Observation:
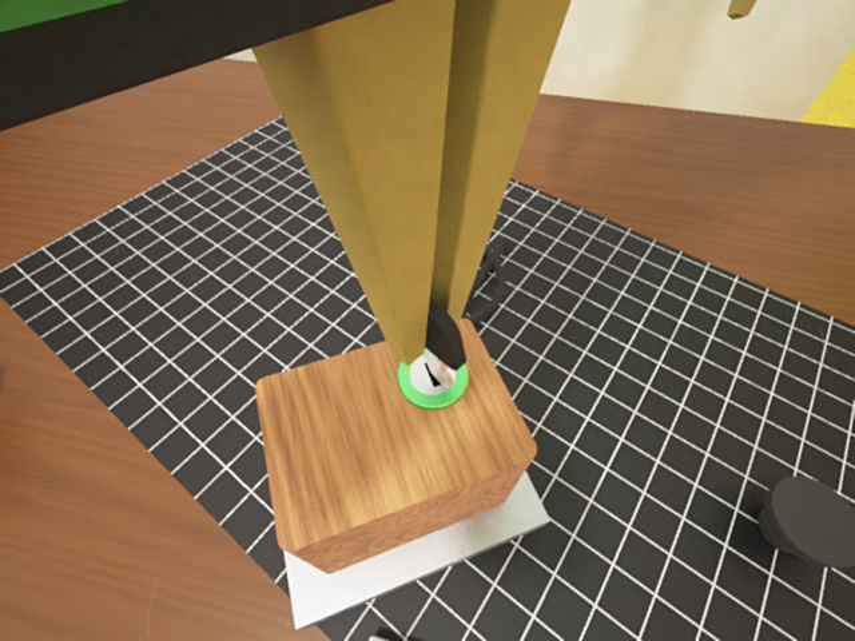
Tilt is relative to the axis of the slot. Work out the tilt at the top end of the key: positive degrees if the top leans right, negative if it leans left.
-10.0°
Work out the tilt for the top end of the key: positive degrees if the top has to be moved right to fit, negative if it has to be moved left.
+10.0°
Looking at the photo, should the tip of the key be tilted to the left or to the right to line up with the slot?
To the left.
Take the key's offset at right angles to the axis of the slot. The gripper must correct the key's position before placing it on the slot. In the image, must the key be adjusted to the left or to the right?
To the left
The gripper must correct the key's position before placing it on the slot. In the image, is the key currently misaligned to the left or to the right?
To the right
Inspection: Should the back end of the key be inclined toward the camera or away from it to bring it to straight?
The back end should be inclined 5.9° away from the camera.
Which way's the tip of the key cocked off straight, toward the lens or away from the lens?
Away
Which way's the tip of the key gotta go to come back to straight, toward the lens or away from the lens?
Toward
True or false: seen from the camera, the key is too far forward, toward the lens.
True
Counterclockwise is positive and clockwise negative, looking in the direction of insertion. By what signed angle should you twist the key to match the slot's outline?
-23.4°
